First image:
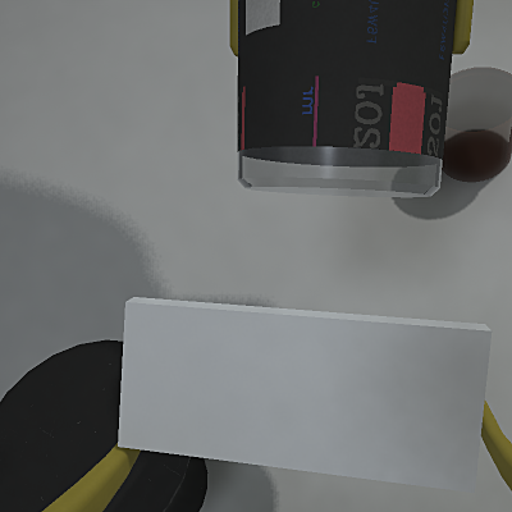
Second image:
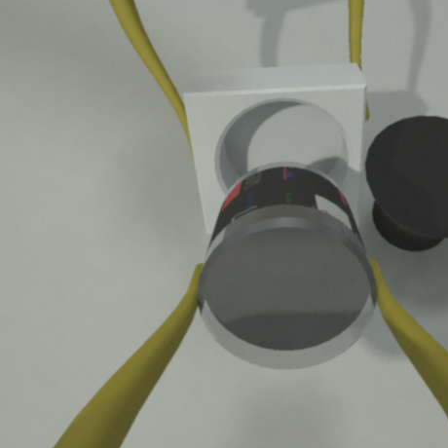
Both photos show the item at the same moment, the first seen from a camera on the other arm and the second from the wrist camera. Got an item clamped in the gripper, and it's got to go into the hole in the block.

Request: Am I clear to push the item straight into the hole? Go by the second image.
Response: No. Swing the item's back end 10° away from the viewer, pivoting on its leading end. Shift the item 9.4 mm toward the viewer. Then guide it straight in.
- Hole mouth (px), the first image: [320, 313]
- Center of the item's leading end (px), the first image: [337, 192]
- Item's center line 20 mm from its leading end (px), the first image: [341, 112]
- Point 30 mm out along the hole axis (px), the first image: [329, 195]
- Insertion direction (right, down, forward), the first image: [-0.08, 0.99, 0.09]
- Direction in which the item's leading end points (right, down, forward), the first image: [-0.04, 0.97, 0.26]
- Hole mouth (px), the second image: [283, 166]
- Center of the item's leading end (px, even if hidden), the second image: [285, 224]
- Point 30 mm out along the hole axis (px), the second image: [284, 200]
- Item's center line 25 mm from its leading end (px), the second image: [285, 252]
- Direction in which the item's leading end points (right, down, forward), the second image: [0.00, -0.43, 0.90]
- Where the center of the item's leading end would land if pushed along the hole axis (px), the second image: [284, 184]
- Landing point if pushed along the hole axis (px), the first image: [327, 315]
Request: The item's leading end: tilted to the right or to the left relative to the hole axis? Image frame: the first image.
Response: Right
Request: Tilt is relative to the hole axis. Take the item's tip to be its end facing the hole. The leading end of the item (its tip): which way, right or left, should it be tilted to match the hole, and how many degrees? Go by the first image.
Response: Left, 2°
